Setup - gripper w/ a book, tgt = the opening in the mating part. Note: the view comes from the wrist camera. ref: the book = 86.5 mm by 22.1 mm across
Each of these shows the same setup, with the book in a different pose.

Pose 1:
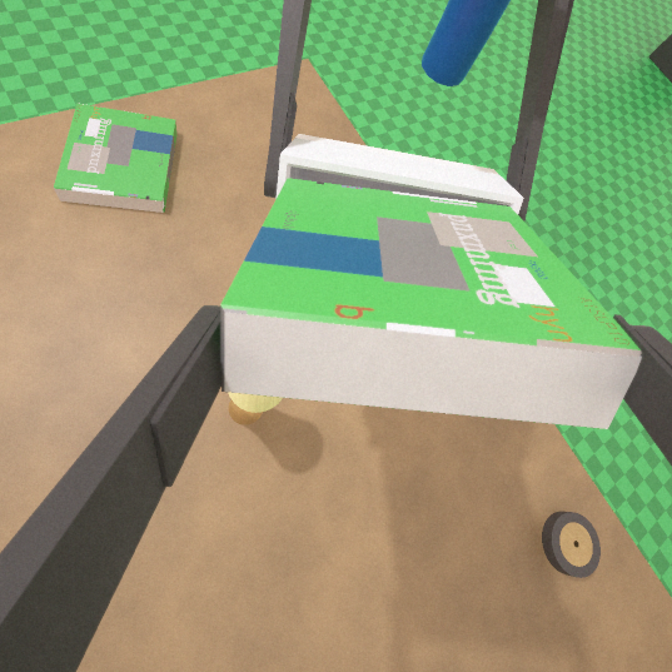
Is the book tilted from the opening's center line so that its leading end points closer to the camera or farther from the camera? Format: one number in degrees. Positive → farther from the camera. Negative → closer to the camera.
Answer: -1

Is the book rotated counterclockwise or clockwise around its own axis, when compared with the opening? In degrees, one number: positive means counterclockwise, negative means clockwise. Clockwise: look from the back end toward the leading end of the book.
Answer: 2

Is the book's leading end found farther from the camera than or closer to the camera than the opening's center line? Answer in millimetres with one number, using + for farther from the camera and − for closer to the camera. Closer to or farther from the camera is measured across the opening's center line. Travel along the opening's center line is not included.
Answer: 0.1

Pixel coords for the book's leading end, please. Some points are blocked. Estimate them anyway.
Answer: (395, 218)

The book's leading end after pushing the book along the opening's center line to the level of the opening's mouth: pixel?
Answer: (395, 215)

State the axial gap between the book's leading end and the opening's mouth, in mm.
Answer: 4.1

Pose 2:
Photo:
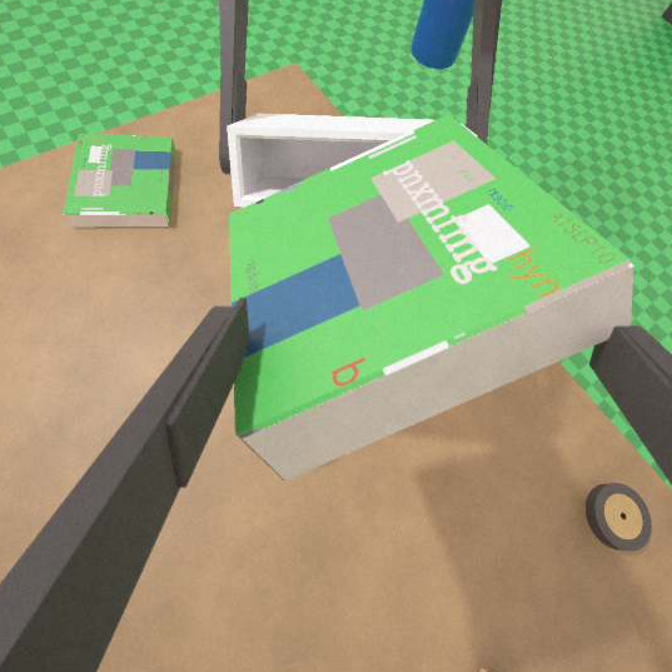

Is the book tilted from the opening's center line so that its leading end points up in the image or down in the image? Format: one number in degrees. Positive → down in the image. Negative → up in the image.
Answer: -12

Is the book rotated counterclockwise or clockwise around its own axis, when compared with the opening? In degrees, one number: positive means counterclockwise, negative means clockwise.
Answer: 23

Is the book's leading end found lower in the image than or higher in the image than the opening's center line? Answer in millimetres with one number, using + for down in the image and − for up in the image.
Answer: 3.1

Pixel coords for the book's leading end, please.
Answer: (348, 188)

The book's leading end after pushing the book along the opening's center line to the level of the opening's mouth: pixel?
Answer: (350, 180)

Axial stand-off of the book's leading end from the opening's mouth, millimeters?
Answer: Can't tell exactly when looking along the axis: about 9 to 29 mm. A side view would help.
